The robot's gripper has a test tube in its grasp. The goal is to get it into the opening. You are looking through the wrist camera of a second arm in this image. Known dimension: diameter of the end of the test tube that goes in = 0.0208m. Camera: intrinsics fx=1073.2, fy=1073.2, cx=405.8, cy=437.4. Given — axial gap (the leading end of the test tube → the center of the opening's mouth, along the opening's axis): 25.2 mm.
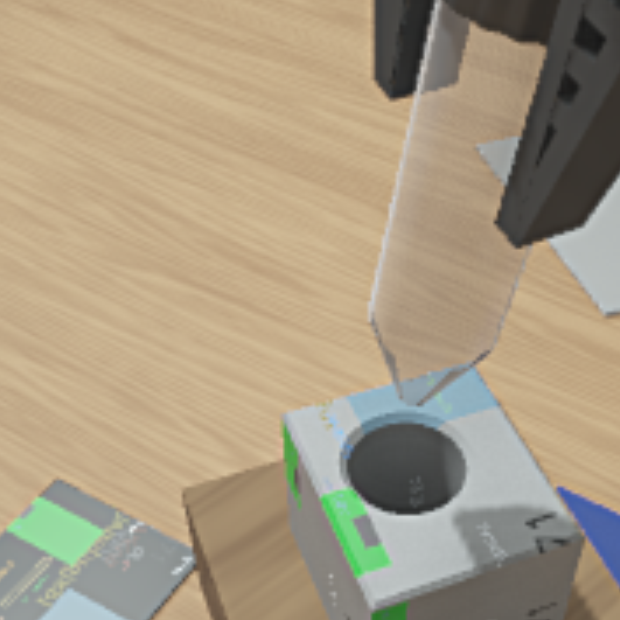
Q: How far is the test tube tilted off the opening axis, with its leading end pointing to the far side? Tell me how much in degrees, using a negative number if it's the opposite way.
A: 3

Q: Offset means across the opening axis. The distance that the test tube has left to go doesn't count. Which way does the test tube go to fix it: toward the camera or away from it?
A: Away from the camera, 6.1 mm.

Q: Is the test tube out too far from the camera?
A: No

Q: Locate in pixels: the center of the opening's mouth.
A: x=407, y=462

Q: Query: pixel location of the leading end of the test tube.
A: x=412, y=394

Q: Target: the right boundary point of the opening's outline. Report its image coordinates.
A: x=467, y=465

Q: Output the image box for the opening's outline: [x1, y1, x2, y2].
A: [346, 417, 467, 510]

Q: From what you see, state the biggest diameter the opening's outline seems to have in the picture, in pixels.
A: 121 px

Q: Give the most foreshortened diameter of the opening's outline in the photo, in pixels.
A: 92 px

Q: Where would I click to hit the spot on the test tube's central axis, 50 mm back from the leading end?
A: x=481, y=159

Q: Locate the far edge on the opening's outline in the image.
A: x=409, y=417

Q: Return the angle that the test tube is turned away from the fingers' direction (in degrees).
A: 2°

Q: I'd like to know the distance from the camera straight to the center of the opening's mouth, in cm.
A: 20.5 cm

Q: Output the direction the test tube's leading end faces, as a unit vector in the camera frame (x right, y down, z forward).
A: [-0.18, 0.60, 0.78]

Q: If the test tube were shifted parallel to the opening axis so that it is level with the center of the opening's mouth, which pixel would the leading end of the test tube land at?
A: x=407, y=487

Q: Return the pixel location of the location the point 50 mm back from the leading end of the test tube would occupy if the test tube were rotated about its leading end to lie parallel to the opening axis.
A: x=427, y=139
